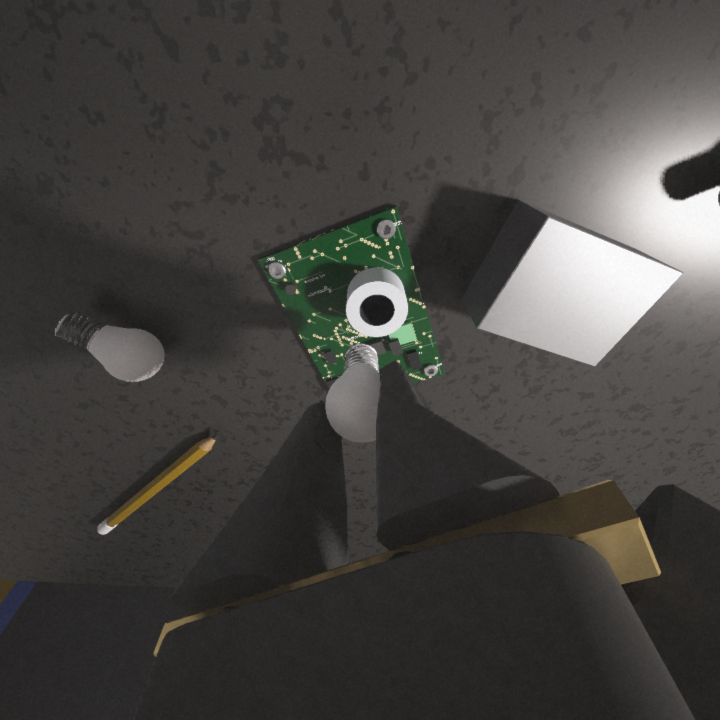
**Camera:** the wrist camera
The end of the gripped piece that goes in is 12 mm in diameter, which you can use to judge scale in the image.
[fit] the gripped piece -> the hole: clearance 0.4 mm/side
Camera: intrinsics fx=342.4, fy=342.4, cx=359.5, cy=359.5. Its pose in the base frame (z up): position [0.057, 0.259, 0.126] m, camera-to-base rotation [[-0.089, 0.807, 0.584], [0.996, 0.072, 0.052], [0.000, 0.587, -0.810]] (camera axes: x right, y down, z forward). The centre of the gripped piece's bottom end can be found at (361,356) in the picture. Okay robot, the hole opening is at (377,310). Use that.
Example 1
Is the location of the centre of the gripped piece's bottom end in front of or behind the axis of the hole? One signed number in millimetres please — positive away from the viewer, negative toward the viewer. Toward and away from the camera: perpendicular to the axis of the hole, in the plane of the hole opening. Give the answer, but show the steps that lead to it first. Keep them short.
Leading end at (361,356), hole at (377,310)
Gap along the axis ≈ 8.8 mm
Pushed straight in, it lands at (361,343)
Its miss has a component of 32.1 px away from the viewer
Scale that way ≈ 2.32 px/mm
Offset = 32.1 / 2.32 = 13.8 mm
=> +13.8
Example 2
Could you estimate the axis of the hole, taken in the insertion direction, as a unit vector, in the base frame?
[0.00, 0.00, -1.00]
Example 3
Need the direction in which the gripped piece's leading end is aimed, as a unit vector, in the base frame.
[0.00, 0.00, -1.00]
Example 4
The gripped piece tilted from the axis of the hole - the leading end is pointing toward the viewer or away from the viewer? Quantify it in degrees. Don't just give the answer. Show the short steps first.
If it were straight, the gripped piece would be seen about 35° from end-on
It's seen about 35° from end-on
Its back end leans 35 - 35 = 0°
=> 0°
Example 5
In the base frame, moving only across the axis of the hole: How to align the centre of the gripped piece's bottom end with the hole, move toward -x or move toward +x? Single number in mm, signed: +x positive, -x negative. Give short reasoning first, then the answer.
Move to the right ≈ 6.3 mm, along [-0.14, 0.99, 0.00]
Move away from the viewer ≈ -13.8 mm, along [0.99, 0.14, 0.00]
x: 6.3 × -0.14 + -13.8 × 0.99 = -14.5 mm
=> -14.5
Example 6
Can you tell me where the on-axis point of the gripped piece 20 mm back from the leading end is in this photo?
(361,393)
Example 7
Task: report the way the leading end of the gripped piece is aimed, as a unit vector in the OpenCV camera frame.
[0.00, -0.59, 0.81]
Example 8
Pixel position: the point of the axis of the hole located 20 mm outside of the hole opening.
(379,340)
